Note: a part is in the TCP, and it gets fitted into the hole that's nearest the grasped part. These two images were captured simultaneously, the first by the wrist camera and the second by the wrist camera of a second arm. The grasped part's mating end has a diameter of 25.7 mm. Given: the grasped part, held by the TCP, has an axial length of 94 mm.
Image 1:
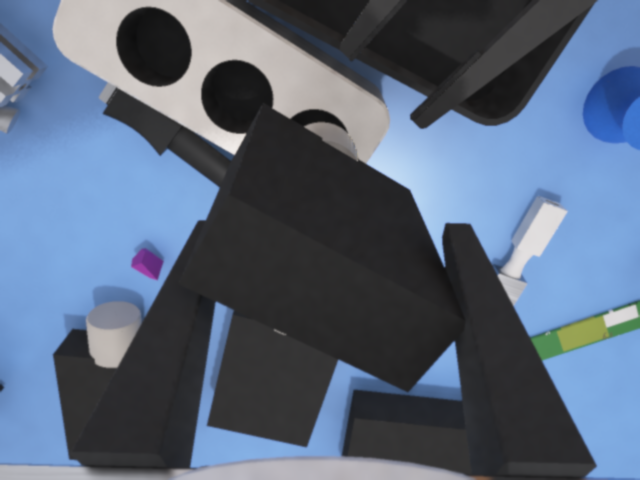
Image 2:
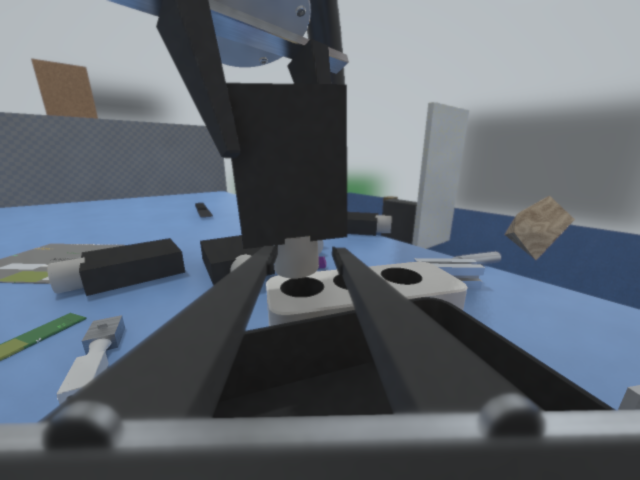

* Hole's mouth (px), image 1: (314, 144)
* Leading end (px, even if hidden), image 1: (321, 156)
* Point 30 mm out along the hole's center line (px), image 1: (311, 169)
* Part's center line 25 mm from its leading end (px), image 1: (322, 181)
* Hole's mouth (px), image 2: (302, 286)
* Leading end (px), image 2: (297, 269)
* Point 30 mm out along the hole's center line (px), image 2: (301, 239)
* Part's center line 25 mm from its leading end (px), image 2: (294, 228)
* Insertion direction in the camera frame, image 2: [0.00, 0.95, 0.30]
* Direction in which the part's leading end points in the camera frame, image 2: [0.04, 0.95, 0.31]
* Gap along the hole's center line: 12 mm
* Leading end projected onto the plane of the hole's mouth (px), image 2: (297, 287)
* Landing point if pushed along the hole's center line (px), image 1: (322, 147)

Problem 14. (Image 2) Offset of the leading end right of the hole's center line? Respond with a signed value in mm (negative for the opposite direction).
-3

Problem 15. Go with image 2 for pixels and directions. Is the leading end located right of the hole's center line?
No

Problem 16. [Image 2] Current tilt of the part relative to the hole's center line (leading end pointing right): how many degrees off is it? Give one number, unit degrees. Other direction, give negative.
+2

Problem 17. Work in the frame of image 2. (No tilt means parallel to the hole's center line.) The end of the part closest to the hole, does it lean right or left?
It leans right.

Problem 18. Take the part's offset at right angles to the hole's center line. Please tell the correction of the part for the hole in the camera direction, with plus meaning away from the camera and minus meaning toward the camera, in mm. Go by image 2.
+1 mm

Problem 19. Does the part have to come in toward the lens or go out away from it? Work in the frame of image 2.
out

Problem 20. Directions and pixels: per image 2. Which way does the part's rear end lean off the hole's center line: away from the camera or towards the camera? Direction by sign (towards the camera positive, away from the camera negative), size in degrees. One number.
+1

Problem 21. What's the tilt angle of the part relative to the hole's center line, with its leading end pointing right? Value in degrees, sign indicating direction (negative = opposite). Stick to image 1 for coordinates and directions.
-2
